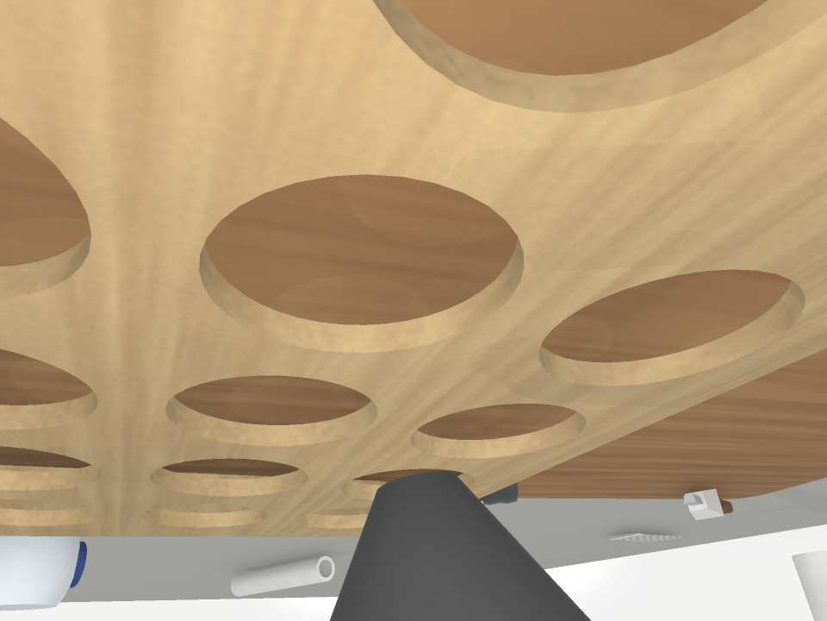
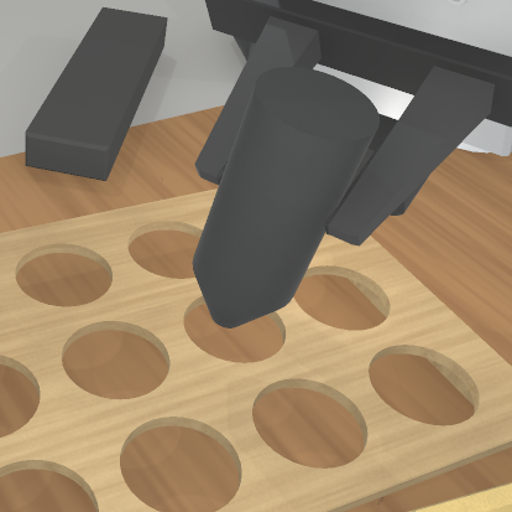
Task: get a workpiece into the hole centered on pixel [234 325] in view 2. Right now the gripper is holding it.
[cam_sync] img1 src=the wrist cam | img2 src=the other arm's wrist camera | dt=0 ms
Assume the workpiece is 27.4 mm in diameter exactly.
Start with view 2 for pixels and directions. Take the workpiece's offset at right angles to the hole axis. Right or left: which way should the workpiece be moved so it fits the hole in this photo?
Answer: right

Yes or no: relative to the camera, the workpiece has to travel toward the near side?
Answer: No

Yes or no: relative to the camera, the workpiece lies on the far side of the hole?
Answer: No

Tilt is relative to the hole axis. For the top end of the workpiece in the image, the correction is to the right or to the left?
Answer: left

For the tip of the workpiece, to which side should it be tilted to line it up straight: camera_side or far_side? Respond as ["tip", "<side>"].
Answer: ["tip", "camera_side"]

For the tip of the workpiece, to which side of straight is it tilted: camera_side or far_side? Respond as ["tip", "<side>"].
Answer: ["tip", "far_side"]

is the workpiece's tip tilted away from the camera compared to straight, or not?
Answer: yes
